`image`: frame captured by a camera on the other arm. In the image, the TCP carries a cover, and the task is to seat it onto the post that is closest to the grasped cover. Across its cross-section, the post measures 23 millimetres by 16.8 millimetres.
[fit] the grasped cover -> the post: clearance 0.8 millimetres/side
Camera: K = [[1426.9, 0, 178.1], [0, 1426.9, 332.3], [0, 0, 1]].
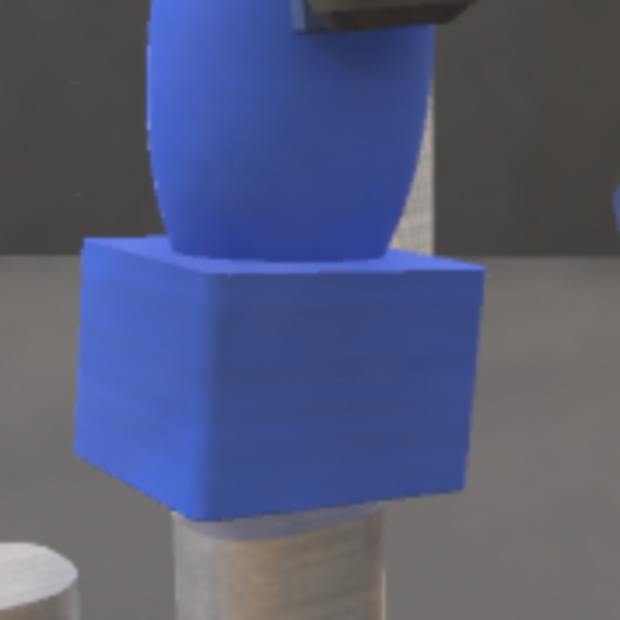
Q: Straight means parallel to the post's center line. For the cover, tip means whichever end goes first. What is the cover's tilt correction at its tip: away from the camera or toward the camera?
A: The tip needs 3.1° away from the camera.

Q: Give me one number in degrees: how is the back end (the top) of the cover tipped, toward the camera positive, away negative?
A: -3.1°

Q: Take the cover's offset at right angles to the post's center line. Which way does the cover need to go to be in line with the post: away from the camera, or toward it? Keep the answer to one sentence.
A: It needs to go away from the camera.

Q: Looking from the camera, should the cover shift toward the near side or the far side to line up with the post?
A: Far side

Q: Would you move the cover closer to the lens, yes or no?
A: No

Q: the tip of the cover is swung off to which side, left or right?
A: left

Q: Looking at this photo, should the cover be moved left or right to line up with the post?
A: It should be moved right.

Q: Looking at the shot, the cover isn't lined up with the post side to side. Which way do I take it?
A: Right

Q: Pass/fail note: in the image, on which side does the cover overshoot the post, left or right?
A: Left
